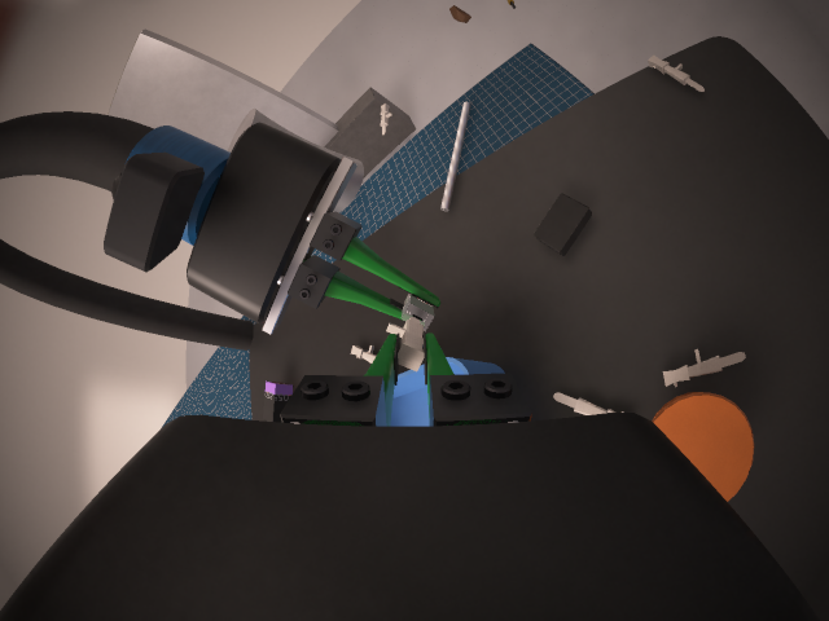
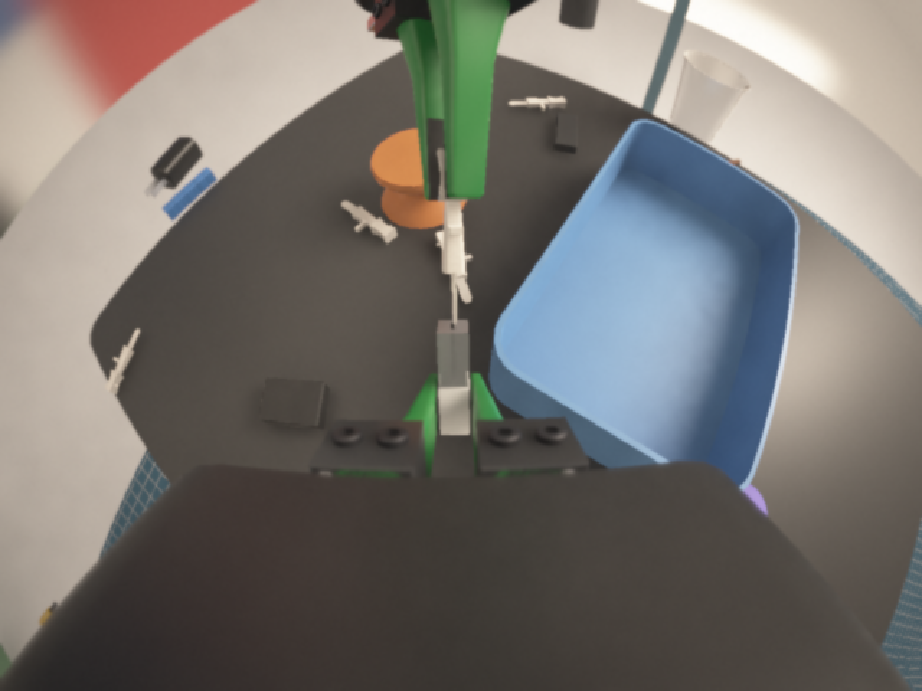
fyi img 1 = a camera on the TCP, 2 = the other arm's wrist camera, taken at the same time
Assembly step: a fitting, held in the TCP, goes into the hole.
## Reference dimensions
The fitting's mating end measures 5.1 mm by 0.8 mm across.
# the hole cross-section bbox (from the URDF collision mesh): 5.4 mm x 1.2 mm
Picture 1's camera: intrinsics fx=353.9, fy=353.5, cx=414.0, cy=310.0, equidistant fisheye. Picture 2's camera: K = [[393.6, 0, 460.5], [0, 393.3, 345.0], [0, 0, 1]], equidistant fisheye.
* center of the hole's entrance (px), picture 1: (417, 317)
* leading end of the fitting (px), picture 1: (415, 318)
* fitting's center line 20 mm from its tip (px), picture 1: (413, 331)
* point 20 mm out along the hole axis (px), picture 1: (417, 331)
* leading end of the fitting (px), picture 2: (454, 324)
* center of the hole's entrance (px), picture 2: (452, 326)
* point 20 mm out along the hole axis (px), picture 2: (451, 256)
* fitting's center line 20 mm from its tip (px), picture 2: (453, 253)
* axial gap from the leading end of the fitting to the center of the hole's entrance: 0.9 mm
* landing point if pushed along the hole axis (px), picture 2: (454, 327)
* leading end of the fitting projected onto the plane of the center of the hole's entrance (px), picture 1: (415, 317)

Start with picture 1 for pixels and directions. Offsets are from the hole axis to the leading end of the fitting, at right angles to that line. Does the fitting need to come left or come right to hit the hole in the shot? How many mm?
Right, 1.1 mm

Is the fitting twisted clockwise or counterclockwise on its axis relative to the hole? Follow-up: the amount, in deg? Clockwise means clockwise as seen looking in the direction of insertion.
Can't tell exactly from this view: probably between 19 degrees clockwise and 9 degrees counterclockwise. A closer look or another angle would help.

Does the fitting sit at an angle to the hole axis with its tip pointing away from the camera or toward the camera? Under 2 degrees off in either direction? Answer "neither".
neither

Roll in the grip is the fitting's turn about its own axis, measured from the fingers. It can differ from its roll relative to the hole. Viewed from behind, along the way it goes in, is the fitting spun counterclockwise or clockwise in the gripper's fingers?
clockwise

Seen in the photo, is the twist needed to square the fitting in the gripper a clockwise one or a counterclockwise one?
It's a counterclockwise twist.

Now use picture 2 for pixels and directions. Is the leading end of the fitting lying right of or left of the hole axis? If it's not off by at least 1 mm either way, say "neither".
neither

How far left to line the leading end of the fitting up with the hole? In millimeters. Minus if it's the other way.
0.6
